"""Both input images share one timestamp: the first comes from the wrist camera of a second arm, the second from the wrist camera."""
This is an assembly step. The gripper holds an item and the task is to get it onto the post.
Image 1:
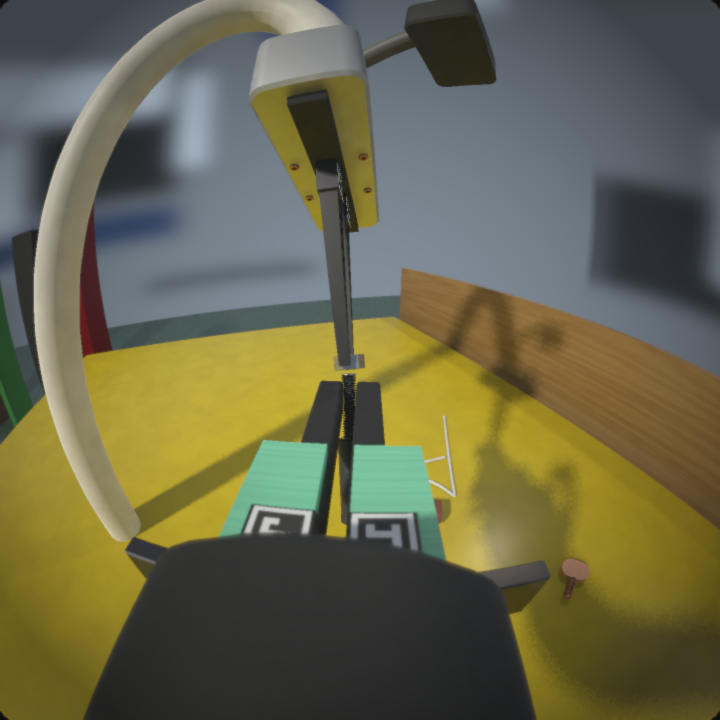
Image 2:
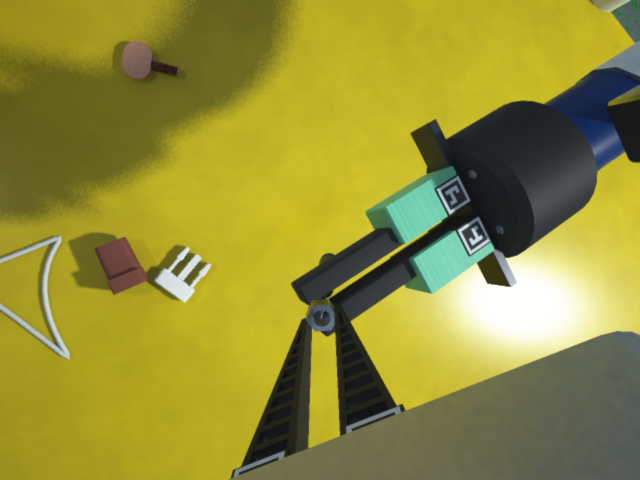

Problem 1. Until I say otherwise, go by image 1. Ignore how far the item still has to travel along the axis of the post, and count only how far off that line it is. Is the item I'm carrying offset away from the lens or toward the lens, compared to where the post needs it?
It's offset toward the lens.
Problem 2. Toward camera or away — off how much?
5.3 mm toward the camera.
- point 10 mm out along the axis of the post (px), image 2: [310, 326]
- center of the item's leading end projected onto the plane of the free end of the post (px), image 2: [322, 310]
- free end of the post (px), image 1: [348, 374]
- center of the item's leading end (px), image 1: [349, 369]
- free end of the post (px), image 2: [313, 316]
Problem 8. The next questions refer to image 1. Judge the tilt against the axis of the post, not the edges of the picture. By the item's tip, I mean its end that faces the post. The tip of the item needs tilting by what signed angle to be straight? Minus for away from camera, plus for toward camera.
+6°
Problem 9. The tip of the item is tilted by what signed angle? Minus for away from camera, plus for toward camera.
-6°
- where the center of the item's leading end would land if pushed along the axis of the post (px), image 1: [350, 373]
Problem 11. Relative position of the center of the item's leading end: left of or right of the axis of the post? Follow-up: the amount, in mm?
0.8 mm right
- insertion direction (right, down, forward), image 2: [0.13, -0.29, 0.95]
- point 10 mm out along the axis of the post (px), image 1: [347, 354]
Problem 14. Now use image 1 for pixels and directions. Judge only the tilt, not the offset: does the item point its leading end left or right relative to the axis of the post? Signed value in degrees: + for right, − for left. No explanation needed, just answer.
3
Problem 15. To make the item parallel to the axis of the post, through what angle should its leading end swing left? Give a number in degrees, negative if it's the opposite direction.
3
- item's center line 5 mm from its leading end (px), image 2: [321, 316]
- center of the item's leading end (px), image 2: [321, 311]
